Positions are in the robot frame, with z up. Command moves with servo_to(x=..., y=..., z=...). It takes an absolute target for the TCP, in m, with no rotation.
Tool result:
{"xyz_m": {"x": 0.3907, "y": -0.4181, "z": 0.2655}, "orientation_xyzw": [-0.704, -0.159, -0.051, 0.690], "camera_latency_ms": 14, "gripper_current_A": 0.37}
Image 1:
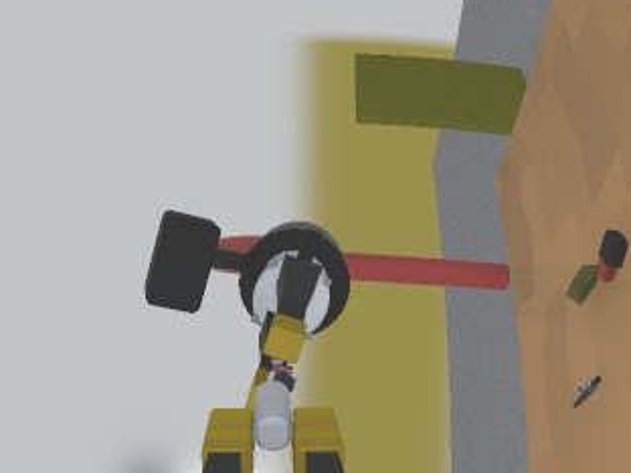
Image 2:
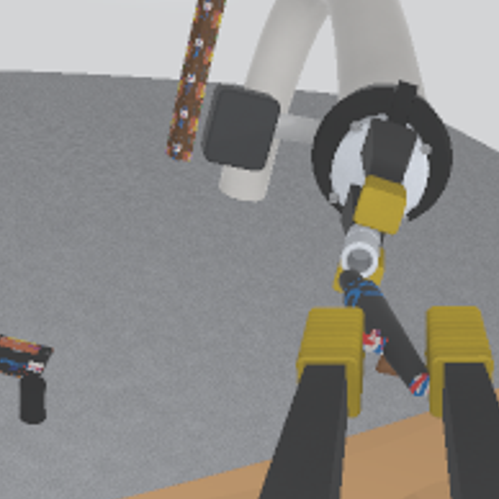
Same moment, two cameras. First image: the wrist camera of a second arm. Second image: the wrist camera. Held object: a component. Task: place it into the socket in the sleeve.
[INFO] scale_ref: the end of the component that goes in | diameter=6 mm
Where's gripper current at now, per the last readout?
0.37 A
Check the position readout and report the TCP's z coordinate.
0.2655
